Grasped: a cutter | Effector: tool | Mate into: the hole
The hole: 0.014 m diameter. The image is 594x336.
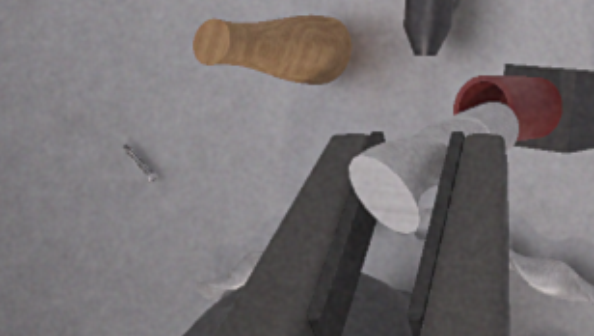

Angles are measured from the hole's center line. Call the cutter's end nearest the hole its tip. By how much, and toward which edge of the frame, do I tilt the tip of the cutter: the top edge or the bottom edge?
4° toward the bottom edge
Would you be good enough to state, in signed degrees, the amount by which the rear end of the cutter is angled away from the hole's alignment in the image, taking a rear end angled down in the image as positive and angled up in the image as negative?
+4°
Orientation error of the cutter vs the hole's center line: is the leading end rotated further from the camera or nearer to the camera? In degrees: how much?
18 deg further
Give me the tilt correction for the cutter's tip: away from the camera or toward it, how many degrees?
Toward the camera, 18°
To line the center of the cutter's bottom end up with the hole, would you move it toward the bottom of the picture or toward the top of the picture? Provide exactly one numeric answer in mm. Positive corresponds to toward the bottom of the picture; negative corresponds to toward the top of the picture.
-4.7
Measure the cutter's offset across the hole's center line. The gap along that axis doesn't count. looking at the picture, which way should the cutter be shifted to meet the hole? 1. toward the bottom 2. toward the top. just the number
2
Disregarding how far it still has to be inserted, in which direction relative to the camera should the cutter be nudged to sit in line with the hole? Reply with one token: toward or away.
away
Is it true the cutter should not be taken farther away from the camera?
No
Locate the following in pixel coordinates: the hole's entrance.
(483, 109)
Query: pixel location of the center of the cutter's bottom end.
(493, 128)
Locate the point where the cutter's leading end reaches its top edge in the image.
(492, 107)
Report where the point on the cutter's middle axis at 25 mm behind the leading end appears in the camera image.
(474, 140)
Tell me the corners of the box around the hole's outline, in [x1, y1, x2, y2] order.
[458, 81, 508, 138]
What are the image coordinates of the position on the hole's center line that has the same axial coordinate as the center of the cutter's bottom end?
(476, 109)
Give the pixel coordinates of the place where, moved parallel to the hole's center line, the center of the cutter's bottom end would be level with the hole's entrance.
(499, 128)
